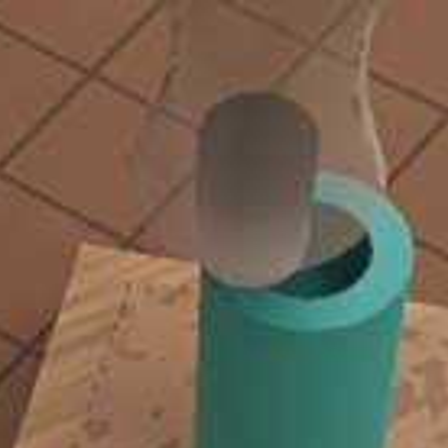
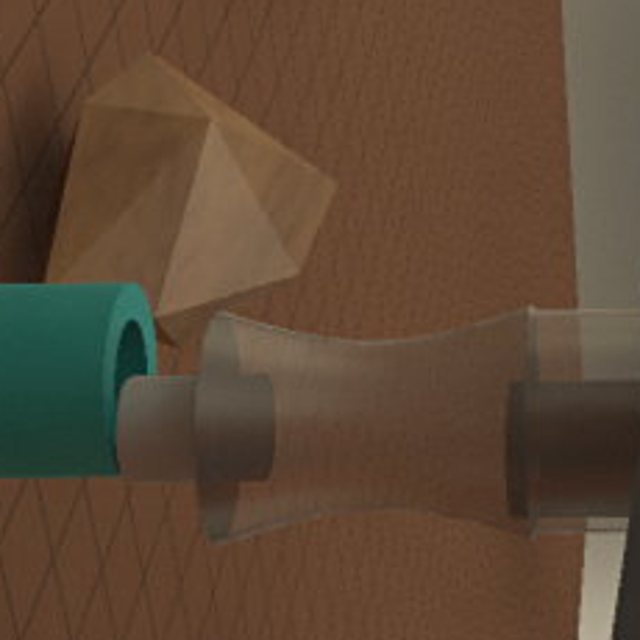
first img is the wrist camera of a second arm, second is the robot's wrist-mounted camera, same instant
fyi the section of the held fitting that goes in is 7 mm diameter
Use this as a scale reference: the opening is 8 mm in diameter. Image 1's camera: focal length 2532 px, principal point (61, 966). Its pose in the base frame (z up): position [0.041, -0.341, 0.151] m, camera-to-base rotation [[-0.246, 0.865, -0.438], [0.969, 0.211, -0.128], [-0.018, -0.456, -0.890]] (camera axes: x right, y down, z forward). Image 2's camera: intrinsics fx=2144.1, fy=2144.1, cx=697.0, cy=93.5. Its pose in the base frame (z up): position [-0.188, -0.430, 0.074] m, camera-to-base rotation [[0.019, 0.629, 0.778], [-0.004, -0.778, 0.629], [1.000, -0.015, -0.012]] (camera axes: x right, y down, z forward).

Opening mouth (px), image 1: (307, 249)
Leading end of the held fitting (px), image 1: (249, 245)
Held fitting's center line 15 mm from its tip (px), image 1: (266, 57)
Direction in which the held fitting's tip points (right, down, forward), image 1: [0.00, 0.44, 0.90]
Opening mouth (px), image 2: (131, 379)
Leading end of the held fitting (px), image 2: (128, 430)
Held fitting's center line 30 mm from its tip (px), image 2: (587, 420)
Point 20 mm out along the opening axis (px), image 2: (433, 375)
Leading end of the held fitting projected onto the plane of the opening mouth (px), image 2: (125, 430)
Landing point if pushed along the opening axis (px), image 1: (248, 247)

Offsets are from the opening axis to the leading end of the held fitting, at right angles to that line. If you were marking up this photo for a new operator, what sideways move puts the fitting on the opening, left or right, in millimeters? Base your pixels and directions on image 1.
Right, 4 mm

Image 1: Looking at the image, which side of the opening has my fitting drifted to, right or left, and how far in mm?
Left, 4 mm

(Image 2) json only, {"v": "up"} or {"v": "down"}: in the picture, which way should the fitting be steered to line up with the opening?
{"v": "up"}
